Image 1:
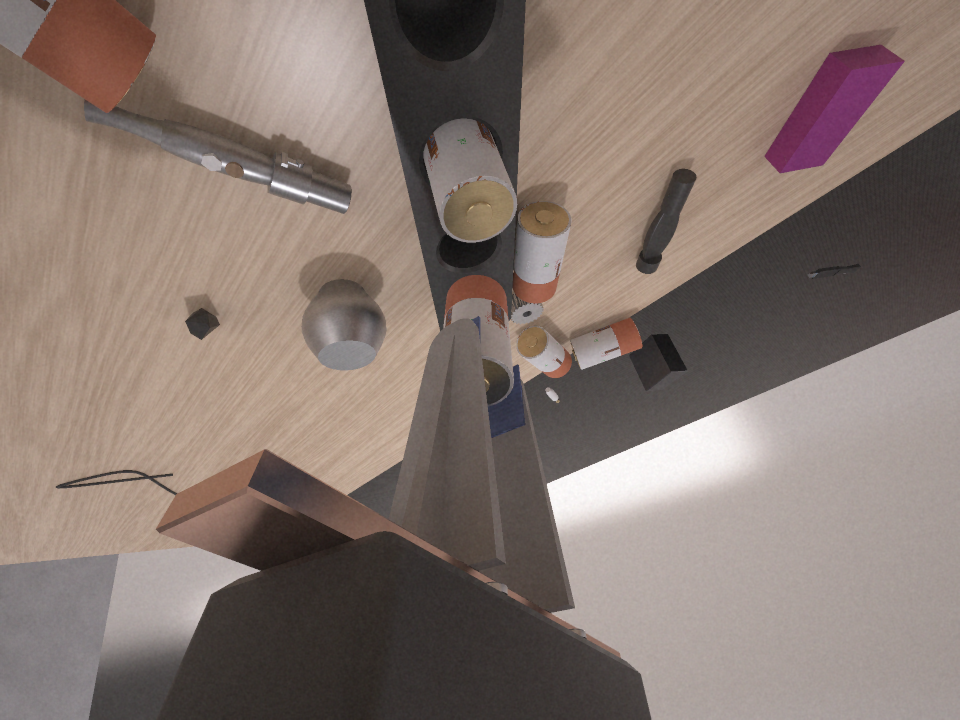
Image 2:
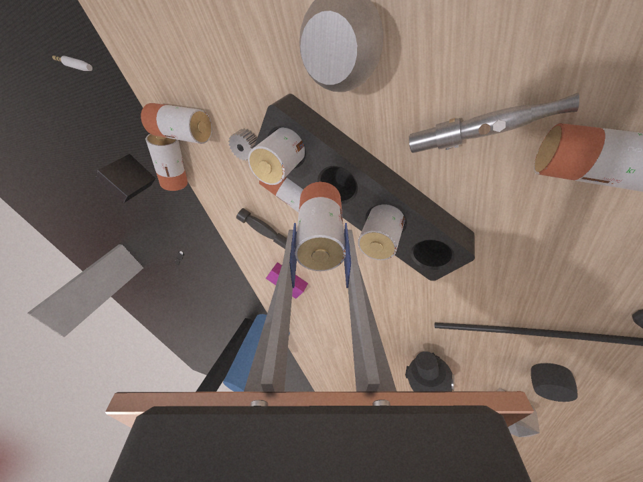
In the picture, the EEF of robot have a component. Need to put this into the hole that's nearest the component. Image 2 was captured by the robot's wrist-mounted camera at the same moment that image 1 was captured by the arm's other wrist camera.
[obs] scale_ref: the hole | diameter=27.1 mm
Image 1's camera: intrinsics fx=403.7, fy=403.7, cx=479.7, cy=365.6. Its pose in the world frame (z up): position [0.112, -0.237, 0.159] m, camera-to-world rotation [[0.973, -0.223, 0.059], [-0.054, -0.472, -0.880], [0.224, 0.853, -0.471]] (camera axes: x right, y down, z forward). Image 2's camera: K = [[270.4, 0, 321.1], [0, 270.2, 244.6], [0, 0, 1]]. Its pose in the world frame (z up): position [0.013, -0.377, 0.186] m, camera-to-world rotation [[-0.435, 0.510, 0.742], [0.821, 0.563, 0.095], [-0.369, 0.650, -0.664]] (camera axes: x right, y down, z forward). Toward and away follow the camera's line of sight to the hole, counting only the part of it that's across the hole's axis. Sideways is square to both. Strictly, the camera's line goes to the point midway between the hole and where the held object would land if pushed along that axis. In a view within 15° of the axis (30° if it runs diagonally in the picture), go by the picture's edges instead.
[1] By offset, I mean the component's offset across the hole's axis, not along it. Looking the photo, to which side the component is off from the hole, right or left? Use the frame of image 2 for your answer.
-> Left
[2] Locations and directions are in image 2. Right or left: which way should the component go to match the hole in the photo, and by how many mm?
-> Right, 4 mm
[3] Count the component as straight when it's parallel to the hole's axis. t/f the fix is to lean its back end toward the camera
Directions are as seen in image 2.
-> false
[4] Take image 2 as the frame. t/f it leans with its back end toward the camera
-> true
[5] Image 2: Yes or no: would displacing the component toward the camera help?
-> No
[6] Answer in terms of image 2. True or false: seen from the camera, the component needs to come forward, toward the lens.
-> False
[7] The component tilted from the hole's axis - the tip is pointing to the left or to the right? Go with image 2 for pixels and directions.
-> left
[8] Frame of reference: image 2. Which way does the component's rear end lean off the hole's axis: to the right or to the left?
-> right
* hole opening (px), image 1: (469, 249)
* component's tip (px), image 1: (476, 300)
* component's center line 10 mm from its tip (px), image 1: (476, 314)
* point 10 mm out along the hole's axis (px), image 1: (474, 265)
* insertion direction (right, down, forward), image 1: [-0.22, -0.85, 0.47]
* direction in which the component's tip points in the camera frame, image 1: [0.00, -0.68, 0.73]
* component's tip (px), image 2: (320, 199)
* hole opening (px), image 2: (337, 185)
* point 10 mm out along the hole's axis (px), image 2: (332, 193)
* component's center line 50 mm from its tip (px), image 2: (320, 254)
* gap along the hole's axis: 0.026 m
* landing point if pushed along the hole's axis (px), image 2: (334, 179)
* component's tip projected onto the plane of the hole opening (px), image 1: (464, 257)
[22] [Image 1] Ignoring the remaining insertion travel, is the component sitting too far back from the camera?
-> Yes.
